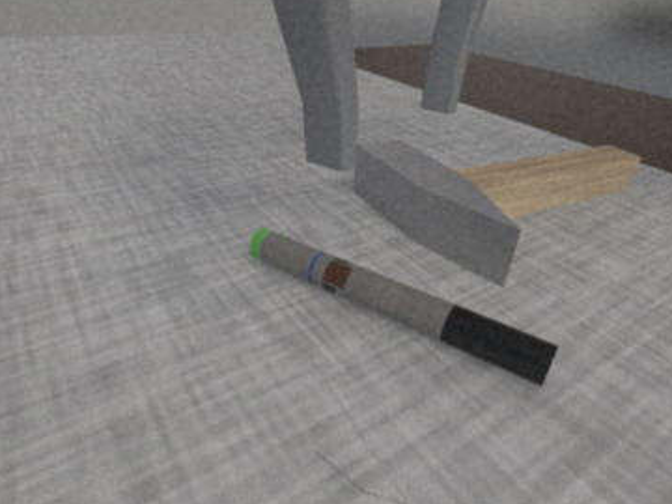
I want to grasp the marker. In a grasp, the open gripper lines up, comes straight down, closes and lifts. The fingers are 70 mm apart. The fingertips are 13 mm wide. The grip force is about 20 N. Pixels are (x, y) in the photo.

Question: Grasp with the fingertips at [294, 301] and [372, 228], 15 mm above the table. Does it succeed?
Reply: No
